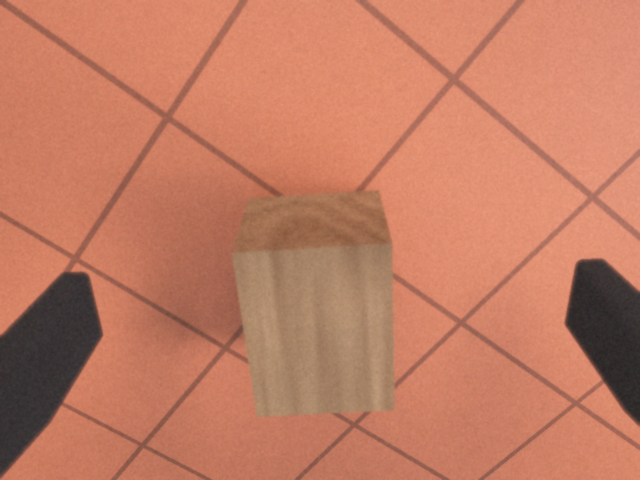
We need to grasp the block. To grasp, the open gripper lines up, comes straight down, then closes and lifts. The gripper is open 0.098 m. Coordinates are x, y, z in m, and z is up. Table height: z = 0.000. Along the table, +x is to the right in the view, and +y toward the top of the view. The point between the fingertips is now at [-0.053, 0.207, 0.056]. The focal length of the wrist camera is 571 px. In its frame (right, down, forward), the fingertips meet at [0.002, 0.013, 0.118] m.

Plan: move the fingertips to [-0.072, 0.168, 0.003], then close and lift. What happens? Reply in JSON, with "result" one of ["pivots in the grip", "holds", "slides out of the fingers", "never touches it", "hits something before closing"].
{"result": "holds"}
